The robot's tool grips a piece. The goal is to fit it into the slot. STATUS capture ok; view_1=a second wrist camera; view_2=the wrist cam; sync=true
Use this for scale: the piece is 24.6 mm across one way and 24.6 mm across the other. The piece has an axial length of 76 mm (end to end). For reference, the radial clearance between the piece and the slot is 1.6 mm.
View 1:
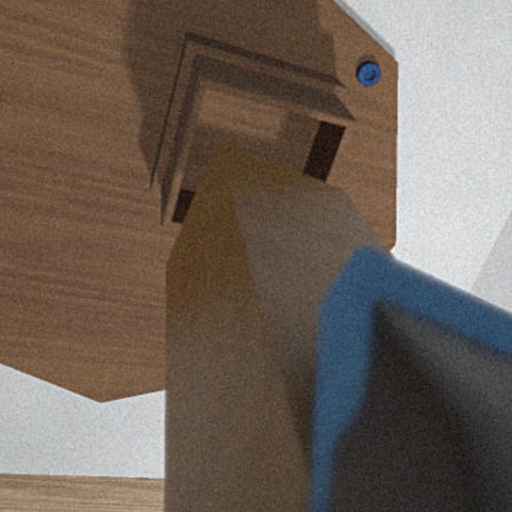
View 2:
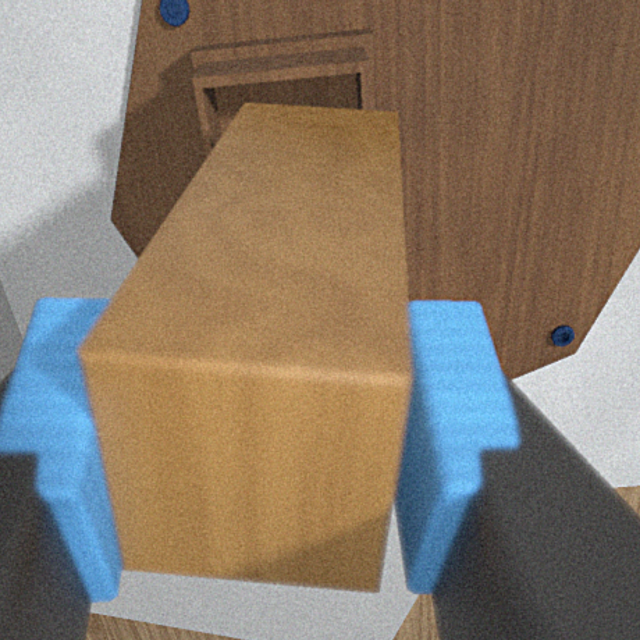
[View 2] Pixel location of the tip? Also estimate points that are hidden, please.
[318, 183]

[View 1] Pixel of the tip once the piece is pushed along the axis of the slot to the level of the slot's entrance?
[248, 196]

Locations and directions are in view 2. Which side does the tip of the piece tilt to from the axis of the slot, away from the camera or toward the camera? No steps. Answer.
Toward

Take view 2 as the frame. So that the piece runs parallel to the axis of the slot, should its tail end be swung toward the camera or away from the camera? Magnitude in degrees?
Toward, 2.1°

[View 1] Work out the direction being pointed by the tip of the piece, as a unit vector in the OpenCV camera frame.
[-0.25, -0.38, 0.89]

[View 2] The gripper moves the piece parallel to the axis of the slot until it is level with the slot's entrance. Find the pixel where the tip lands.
[317, 163]

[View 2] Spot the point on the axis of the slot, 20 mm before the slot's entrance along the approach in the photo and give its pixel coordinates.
[287, 196]

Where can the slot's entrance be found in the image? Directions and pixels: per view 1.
[258, 174]

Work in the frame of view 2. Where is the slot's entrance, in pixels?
[289, 162]

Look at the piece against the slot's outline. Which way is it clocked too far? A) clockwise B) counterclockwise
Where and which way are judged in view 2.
A

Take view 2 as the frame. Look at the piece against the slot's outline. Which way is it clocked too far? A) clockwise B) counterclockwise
A

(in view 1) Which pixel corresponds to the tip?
[255, 225]

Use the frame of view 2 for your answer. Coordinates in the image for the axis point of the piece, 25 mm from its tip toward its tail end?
[304, 241]

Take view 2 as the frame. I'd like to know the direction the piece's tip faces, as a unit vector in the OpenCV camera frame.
[0.08, -0.61, 0.79]

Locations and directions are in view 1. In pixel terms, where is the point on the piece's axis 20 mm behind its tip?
[272, 276]

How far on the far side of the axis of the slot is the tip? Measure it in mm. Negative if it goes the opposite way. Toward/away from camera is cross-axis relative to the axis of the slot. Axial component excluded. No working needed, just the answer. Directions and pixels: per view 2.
0.1

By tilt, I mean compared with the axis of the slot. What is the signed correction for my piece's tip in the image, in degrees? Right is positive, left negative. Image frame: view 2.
-5.3°

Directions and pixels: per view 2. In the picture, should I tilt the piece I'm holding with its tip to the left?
Yes
